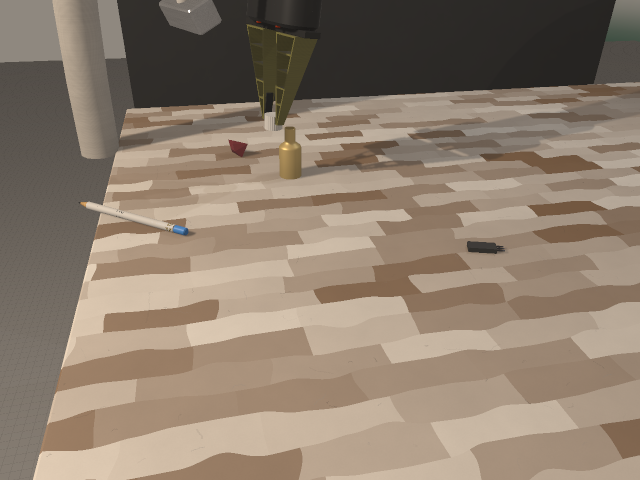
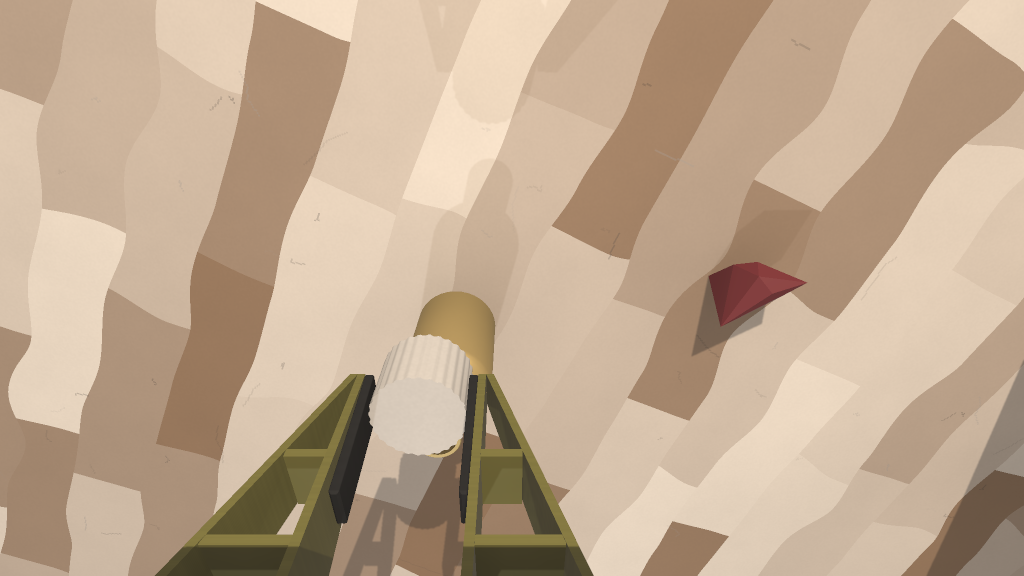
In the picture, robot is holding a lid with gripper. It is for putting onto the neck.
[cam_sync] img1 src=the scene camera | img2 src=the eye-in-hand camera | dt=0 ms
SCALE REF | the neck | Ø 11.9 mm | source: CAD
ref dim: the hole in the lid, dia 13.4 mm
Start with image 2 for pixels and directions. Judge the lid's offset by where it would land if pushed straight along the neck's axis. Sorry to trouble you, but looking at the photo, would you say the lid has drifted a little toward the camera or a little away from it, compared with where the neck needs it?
toward
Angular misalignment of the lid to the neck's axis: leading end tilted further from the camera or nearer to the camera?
Nearer
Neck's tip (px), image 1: [289, 127]
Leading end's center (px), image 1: [273, 128]
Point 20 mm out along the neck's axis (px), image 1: [289, 109]
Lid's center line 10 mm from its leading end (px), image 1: [273, 118]
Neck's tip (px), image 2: [436, 438]
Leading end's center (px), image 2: [428, 372]
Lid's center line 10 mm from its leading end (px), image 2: [421, 402]
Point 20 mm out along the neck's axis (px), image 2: [424, 502]
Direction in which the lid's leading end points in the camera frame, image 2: [0.00, -0.46, 0.89]
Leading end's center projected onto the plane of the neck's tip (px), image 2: [430, 362]
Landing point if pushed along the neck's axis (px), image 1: [273, 131]
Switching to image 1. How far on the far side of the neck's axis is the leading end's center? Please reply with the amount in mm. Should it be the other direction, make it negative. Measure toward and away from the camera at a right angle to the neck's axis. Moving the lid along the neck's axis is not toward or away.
-12
